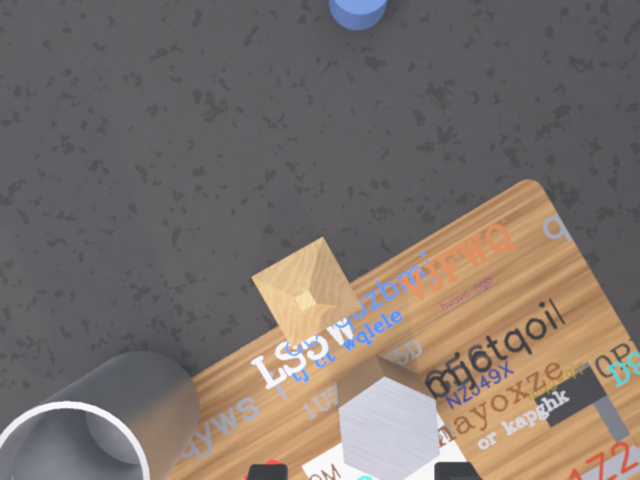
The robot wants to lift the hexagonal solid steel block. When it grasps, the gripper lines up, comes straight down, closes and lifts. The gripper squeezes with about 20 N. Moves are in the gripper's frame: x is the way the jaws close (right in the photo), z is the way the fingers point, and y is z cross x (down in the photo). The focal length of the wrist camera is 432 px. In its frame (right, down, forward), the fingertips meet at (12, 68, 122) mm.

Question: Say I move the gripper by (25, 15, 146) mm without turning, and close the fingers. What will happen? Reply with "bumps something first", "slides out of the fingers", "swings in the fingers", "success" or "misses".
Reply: slides out of the fingers

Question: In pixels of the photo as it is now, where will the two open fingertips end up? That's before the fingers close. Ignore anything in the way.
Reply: (347, 366) and (413, 365)

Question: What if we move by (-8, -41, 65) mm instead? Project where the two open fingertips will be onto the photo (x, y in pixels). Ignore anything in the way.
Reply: (278, 298) and (374, 297)

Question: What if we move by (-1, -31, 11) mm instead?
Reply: (284, 358) and (419, 356)
